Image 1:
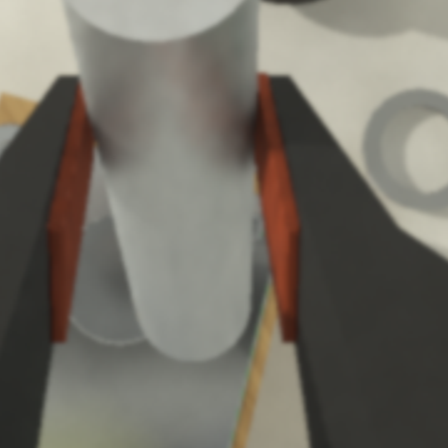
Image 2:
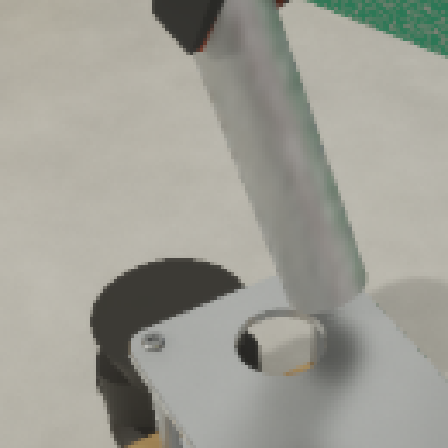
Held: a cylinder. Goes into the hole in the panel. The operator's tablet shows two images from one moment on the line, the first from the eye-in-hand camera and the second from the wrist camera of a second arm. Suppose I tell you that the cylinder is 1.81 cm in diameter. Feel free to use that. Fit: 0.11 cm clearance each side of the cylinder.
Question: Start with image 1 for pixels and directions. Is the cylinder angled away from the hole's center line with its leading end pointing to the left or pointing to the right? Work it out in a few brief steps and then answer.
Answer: Leading end at (192, 300)
50 mm back along its center line: (180, 176)
If it were straight, that would be at (199, 334)
The difference has a component of 18.8 px to the left
At about 8.45 px/mm, that's 18.8 / 8.45 = 2.2 mm
Its tail end leans asin(2.2 / 50) = 3° that way, so its leading end points to the right
So: Right
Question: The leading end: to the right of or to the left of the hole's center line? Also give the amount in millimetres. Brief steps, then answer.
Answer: Leading end at (192, 300), hole at (119, 278)
Gap along the axis ≈ 9.2 mm
Pushed straight in, it lands at (192, 296)
Its miss has a component of 72.6 px to the right
Scale that way ≈ 6.04 px/mm
Offset = 72.6 / 6.04 = 12.0 mm
So: Right, 12.0 mm
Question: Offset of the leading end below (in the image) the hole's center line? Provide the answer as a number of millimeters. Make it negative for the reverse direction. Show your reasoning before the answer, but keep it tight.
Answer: Leading end at (192, 300), hole at (119, 278)
Gap along the axis ≈ 9.2 mm
Pushed straight in, it lands at (192, 296)
Its miss has a component of 18.0 px toward the bottom of the picture
Scale that way ≈ 6.42 px/mm
Offset = 18.0 / 6.42 = 2.8 mm
So: +2.8
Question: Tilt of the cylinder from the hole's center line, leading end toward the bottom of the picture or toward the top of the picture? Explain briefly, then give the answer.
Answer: Leading end at (192, 300)
50 mm back along its center line: (180, 176)
If it were straight, that would be at (199, 334)
The difference has a component of 157.2 px toward the top of the picture
At about 8.91 px/mm, that's 157.2 / 8.91 = 17.6 mm
Its tail end leans asin(17.6 / 50) = 21° that way, so its leading end points toward the bottom of the picture
So: Down
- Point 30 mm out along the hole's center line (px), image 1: (109, 291)
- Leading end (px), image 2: (327, 288)
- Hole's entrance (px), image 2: (281, 341)
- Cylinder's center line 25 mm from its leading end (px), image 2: (291, 188)
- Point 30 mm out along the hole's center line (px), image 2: (275, 237)
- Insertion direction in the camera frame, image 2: [-0.02, 0.70, 0.71]
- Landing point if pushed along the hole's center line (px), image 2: (327, 318)
